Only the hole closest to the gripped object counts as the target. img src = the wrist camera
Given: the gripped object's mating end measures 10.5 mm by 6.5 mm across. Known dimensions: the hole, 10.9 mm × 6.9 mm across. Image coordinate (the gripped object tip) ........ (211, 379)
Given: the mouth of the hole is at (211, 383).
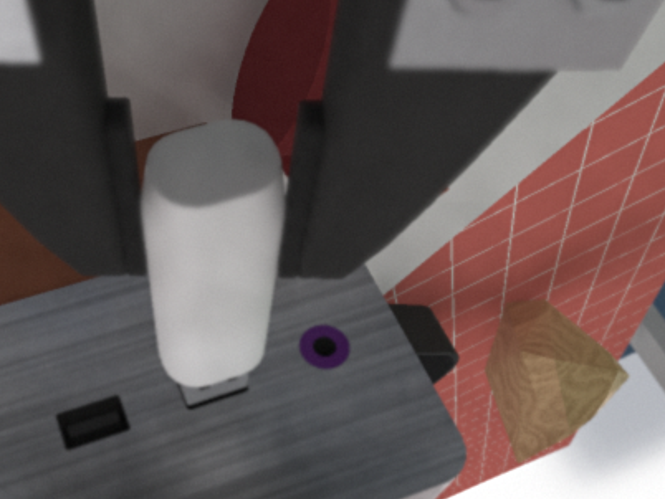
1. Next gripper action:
It's lined up and straight, so guide it straight in.
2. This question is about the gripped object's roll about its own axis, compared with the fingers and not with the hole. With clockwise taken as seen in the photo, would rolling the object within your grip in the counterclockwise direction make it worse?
Yes
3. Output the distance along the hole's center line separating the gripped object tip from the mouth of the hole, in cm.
0.1
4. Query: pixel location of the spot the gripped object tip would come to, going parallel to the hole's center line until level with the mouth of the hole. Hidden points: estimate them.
(211, 383)
